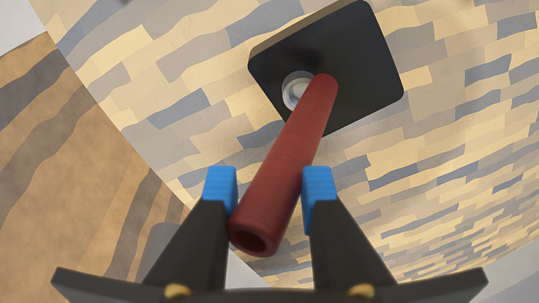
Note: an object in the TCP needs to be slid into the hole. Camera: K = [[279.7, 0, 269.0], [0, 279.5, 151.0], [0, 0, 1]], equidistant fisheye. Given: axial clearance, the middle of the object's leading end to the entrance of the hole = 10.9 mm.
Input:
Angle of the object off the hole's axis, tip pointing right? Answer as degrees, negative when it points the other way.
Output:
19
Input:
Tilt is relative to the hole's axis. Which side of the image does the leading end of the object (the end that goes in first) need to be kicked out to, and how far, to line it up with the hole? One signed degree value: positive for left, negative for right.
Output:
19°
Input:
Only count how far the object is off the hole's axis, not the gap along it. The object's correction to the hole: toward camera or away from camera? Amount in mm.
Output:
Away from camera, 7.4 mm.
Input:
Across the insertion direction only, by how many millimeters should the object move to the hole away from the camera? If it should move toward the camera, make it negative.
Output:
+7.4 mm
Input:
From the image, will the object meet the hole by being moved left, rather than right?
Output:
Yes
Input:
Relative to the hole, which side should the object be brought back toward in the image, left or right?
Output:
Left
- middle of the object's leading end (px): [323, 86]
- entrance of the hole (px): [302, 96]
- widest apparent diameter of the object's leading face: 29 px
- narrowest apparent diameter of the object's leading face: 26 px
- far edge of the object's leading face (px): [327, 99]
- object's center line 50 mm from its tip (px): [304, 129]
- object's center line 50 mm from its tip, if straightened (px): [341, 132]
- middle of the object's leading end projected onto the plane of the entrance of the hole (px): [321, 79]
